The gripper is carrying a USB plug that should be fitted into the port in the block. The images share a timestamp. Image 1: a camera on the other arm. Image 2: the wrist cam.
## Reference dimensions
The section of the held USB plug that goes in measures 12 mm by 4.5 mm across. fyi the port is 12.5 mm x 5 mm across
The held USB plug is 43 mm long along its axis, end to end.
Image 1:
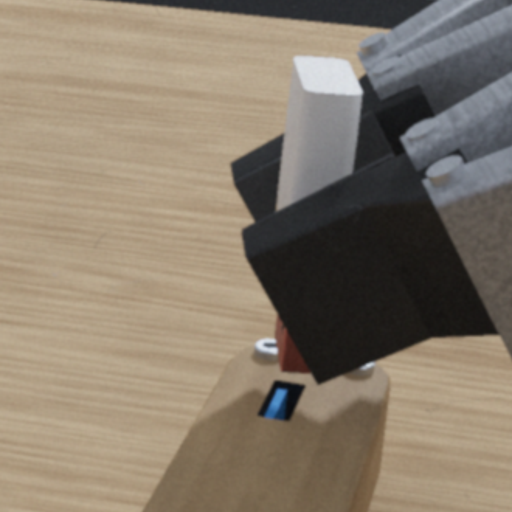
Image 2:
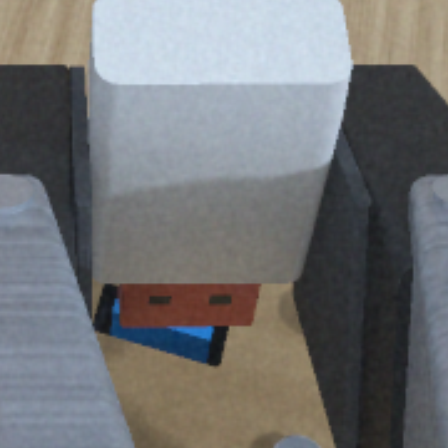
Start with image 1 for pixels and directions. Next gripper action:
Twist the USB plug 17° clockwise, as seen from its tail end. Move the USB plug 0.9 mm to the left and 1.9 mm toward the viewer. Then slide it straight in.
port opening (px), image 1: (281, 400)
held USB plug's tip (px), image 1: (292, 355)
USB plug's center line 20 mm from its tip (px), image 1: (307, 230)
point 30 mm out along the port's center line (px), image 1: (298, 212)
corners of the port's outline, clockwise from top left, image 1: (274, 379), (306, 384), (289, 422), (256, 416)
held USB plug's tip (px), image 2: (184, 303)
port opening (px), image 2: (160, 324)
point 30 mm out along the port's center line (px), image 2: (180, 154)
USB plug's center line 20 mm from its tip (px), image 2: (198, 196)
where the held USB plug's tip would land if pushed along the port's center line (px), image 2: (180, 336)
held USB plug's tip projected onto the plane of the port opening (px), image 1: (288, 394)
